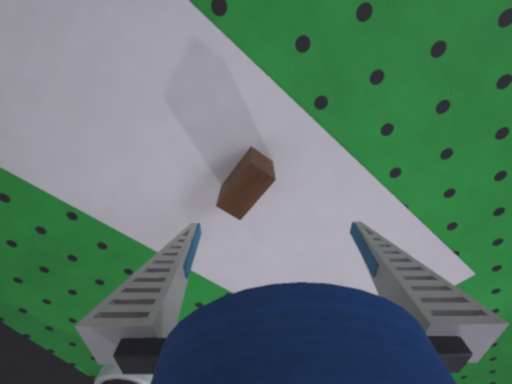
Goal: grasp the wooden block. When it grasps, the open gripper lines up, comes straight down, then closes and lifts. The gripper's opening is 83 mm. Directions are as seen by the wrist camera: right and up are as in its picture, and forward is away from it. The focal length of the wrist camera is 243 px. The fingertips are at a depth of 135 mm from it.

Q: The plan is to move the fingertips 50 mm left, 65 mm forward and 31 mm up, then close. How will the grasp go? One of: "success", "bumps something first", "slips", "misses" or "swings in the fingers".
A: bumps something first

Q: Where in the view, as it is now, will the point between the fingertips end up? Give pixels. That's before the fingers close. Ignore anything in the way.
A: [208, 178]
